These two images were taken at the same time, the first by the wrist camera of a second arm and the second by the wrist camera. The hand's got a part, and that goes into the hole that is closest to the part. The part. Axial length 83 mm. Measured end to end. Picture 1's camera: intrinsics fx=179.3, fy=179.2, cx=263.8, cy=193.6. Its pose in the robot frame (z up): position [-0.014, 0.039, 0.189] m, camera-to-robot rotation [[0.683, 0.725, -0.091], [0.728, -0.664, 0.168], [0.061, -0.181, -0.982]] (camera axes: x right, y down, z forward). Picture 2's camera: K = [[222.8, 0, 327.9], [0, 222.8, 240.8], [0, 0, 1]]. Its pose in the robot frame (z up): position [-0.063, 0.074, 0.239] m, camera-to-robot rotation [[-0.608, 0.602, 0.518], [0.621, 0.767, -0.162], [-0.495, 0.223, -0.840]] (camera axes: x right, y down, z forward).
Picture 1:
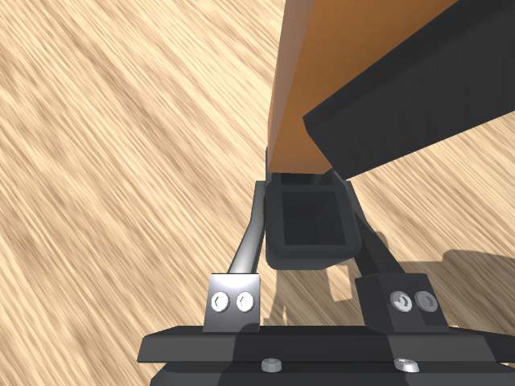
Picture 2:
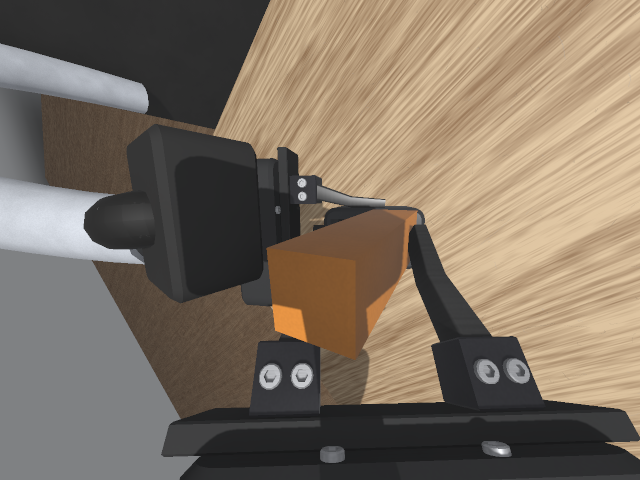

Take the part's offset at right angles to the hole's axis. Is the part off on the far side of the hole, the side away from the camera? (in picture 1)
No
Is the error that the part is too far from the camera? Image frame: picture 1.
No
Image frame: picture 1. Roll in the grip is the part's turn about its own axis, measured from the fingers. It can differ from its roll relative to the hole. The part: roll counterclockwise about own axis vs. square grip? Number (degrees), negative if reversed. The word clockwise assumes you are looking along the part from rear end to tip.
2
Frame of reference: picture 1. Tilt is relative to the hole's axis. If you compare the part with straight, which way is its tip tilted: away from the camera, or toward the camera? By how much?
Away from the camera, 16 degrees
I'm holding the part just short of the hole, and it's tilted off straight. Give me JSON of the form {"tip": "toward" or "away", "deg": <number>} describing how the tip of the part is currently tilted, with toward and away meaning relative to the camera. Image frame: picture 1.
{"tip": "away", "deg": 16}
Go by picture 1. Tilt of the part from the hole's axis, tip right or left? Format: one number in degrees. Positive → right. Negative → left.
-9
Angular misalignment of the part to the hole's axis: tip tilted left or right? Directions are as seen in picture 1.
Left
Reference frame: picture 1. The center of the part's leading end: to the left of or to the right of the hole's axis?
Left
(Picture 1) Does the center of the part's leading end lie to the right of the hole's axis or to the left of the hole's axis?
Left
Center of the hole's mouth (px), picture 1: (304, 164)
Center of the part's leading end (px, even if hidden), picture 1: (294, 148)
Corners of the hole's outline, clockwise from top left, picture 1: (279, 146), (324, 146), (333, 184), (281, 184)
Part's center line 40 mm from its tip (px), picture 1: (344, 53)
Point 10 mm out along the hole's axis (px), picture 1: (309, 148)
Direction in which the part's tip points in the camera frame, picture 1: [-0.07, 0.20, 0.98]
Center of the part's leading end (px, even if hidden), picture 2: (394, 230)
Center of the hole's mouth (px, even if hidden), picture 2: (392, 238)
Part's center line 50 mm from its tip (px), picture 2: (360, 258)
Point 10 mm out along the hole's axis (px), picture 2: (394, 242)
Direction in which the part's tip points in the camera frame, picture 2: [0.48, -0.23, 0.85]
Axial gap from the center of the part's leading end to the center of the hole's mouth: 11 mm
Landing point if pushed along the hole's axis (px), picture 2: (392, 228)
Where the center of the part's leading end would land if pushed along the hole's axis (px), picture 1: (290, 165)
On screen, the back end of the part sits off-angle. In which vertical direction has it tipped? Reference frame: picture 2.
Down
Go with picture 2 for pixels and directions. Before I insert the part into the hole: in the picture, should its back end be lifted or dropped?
Lifted
